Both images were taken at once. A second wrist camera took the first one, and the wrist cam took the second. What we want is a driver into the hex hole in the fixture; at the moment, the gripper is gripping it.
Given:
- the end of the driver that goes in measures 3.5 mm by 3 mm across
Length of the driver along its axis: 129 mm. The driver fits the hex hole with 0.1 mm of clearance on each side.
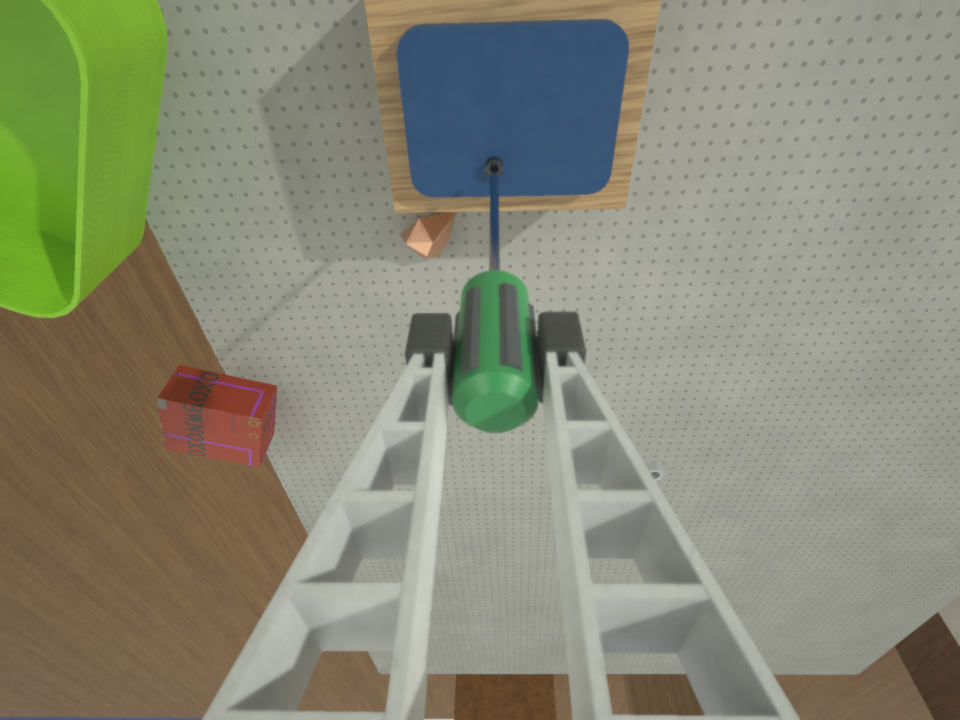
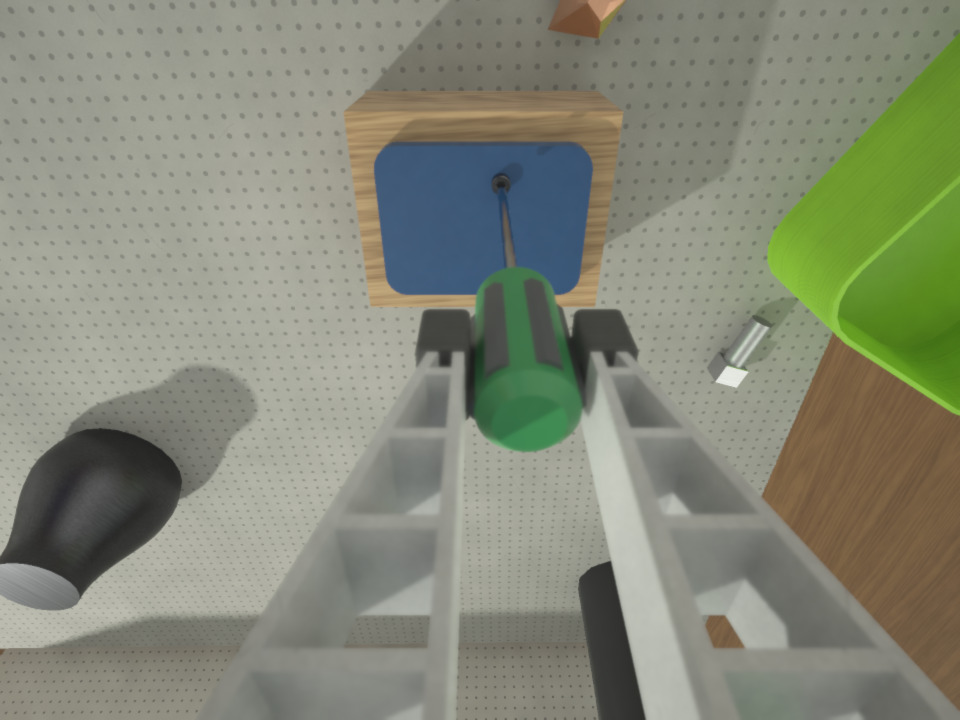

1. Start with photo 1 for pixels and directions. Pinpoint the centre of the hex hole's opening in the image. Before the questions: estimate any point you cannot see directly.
[494, 169]

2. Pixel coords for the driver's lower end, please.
[494, 176]

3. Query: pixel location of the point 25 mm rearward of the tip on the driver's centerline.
[494, 203]

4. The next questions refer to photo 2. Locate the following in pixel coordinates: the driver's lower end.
[501, 191]

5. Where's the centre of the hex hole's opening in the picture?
[501, 185]

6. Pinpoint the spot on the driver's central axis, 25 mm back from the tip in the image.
[504, 214]

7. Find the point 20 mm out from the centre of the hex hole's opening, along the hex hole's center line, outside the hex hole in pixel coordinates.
[503, 202]

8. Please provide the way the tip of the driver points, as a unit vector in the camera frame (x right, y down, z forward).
[0.00, -0.58, 0.82]

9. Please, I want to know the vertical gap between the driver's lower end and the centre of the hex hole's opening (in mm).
6.9

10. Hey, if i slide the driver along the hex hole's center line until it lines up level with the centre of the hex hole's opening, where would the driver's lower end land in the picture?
[501, 185]

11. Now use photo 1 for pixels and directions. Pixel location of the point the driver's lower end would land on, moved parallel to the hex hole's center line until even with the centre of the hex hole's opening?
[494, 169]

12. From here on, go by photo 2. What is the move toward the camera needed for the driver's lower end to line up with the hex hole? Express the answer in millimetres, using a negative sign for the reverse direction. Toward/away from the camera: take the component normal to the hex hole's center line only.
0.0
